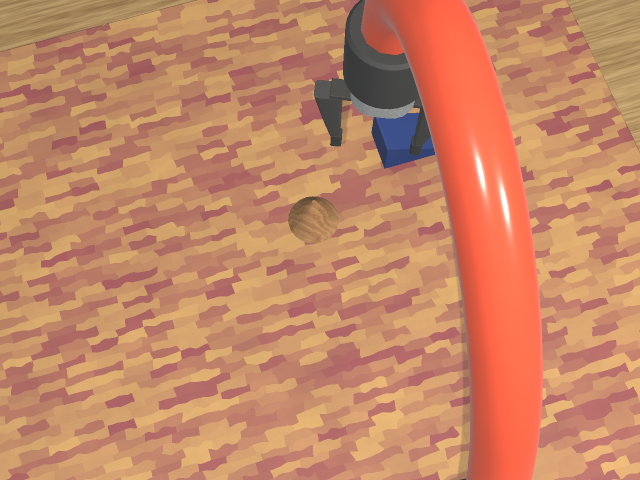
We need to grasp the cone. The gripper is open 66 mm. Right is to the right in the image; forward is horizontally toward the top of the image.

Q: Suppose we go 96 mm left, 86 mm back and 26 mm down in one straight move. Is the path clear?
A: Yes
